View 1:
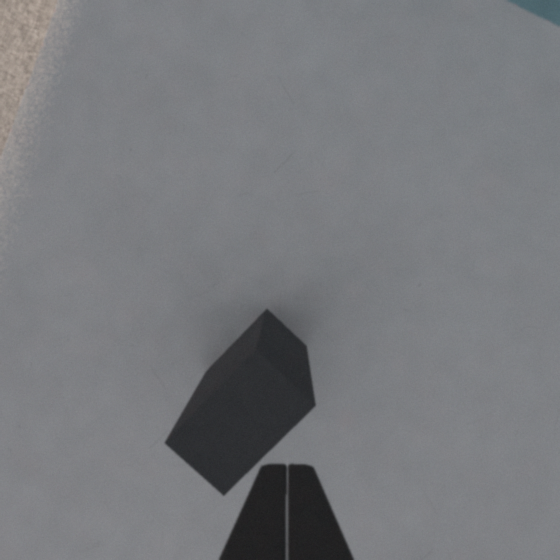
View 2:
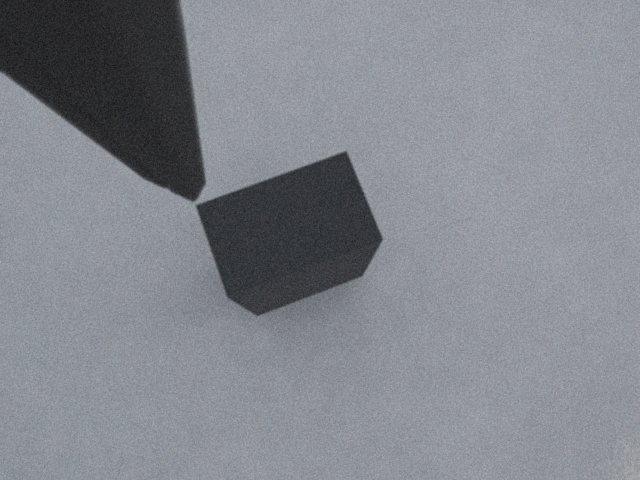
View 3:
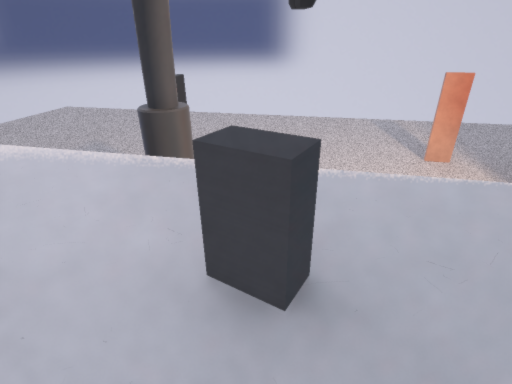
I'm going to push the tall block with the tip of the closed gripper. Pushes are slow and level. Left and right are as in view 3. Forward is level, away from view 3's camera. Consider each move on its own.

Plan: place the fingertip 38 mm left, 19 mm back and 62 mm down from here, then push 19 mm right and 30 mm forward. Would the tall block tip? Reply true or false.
true

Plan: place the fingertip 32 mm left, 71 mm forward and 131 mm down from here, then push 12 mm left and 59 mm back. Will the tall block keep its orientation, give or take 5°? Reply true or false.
false

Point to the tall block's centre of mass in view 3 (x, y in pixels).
(257, 215)

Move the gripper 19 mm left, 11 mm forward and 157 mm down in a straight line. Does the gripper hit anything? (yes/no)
yes
